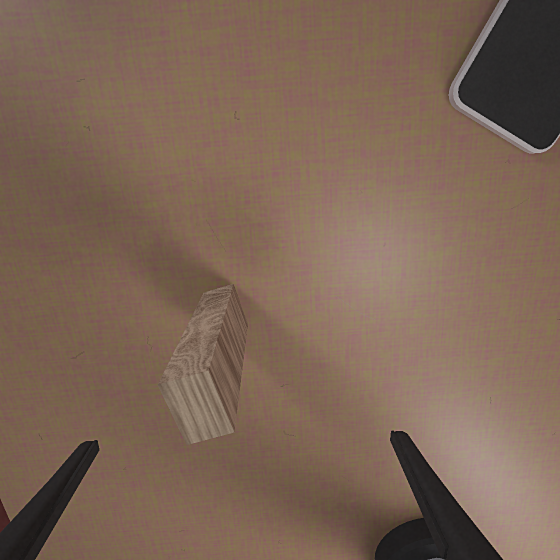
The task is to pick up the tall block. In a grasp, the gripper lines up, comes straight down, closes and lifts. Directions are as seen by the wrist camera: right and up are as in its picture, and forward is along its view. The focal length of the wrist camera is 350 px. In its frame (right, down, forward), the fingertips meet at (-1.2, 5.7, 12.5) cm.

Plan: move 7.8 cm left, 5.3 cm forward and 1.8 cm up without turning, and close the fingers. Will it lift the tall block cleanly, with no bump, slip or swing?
No.

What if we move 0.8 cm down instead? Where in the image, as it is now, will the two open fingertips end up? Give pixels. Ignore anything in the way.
(99, 468) and (390, 458)

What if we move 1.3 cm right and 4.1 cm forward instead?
(172, 403) and (391, 397)

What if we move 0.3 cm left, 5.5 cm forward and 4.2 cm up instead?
(148, 312) and (350, 307)

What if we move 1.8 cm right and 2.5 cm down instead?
(149, 514) and (439, 503)
